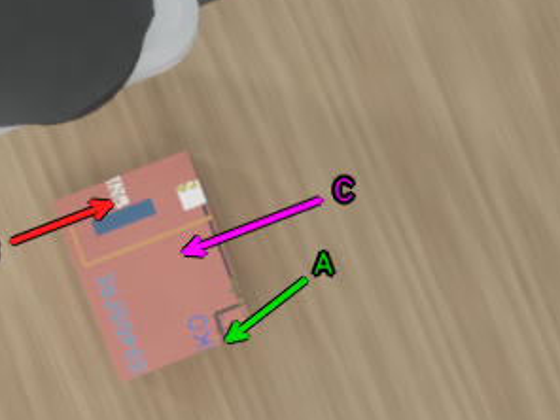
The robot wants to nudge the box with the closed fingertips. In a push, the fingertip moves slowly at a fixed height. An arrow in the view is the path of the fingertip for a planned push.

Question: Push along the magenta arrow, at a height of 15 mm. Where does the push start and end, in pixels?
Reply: From (319, 200) to (186, 251)

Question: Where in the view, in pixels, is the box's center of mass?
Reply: (154, 265)

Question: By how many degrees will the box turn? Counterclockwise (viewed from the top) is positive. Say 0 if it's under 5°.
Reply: 0
